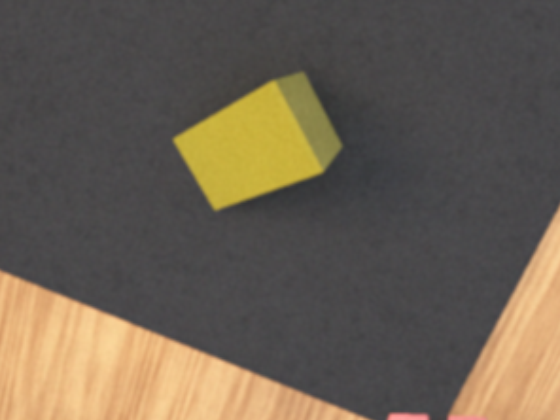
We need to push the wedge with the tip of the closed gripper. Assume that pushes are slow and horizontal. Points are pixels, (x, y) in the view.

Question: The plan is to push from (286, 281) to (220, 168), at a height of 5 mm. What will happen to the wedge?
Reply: It slides, and turns clockwise by about 40° (seen from above).
